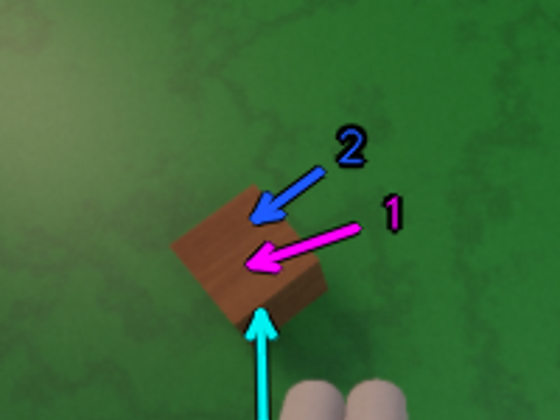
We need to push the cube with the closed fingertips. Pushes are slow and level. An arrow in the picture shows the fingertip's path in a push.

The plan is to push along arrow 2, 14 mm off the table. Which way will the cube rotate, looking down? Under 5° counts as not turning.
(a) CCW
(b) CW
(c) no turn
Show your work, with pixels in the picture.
The push goes from (319, 171) to (256, 218).
In the picture, it goes mostly left.
The center of mass is at (254, 269).
The push's line passes above the center of mass.
Pushing left, above the center of mass, turns it counterclockwise.
Answer: a
